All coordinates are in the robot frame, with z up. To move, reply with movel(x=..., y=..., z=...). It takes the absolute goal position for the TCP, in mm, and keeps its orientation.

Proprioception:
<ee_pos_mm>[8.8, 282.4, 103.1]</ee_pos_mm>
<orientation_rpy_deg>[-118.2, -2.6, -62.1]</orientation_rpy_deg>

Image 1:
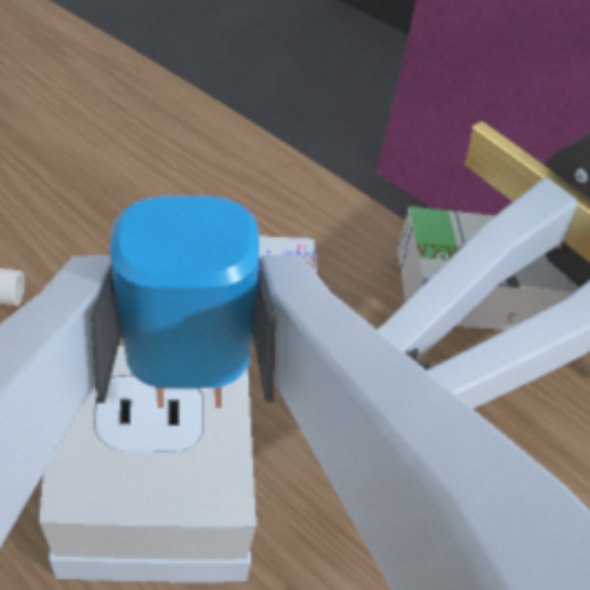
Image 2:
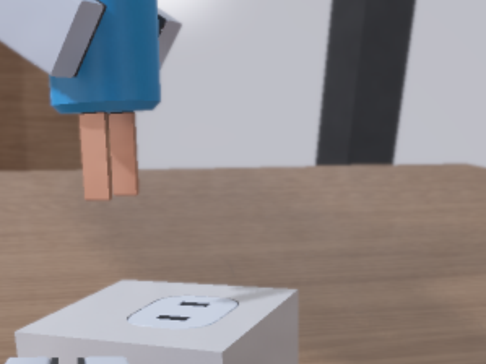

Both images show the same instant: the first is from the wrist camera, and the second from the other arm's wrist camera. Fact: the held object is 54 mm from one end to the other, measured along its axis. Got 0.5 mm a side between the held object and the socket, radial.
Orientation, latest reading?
[-118.2, -2.6, -62.1]
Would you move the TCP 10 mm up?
movel(x=8.8, y=282.4, z=113.1)
